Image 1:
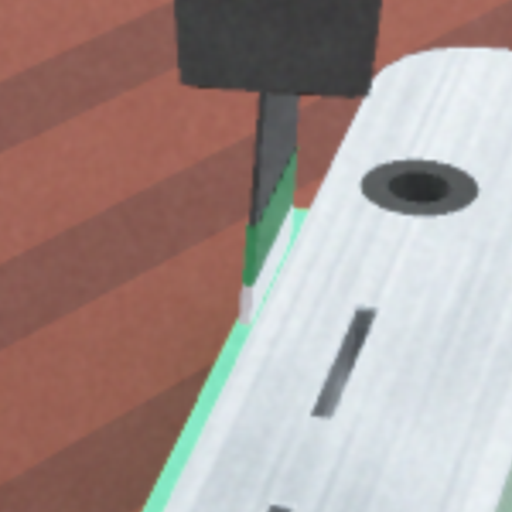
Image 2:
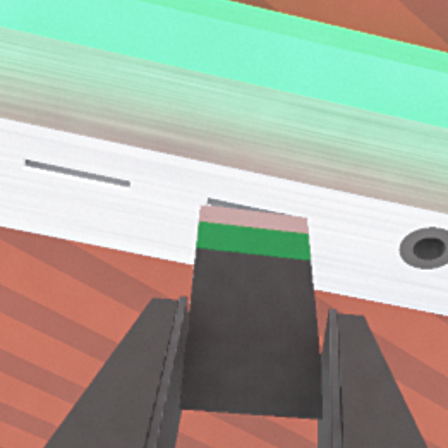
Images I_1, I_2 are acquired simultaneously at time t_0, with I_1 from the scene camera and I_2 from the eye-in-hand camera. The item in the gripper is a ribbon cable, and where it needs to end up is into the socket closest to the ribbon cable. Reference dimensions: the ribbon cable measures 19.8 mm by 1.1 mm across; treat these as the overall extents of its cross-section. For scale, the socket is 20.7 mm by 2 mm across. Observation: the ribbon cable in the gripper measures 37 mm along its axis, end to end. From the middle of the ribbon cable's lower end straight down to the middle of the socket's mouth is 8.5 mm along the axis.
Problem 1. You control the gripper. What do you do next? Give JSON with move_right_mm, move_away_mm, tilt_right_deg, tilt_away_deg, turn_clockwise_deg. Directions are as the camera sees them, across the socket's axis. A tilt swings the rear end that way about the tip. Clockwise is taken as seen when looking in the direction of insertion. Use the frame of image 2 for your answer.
{"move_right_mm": 0.7, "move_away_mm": 7.7, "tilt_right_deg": -5, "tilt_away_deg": -2, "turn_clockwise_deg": 2}

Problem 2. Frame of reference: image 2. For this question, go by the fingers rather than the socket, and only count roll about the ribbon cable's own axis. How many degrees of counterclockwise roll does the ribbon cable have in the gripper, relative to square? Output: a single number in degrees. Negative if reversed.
-7.6
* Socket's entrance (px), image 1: (343, 360)
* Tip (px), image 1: (265, 281)
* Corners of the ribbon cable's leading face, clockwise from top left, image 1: (279, 238), (290, 240), (250, 326), (239, 324)
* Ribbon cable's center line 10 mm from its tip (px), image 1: (272, 184)
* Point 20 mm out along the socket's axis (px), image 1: (352, 176)
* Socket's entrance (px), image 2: (257, 212)
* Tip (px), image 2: (253, 213)
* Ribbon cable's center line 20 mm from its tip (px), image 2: (253, 305)
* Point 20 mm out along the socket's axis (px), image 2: (249, 291)
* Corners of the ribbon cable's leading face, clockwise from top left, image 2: (200, 204), (307, 217), (306, 221), (199, 208)
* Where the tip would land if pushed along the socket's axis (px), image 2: (257, 182)
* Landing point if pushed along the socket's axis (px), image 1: (262, 357)
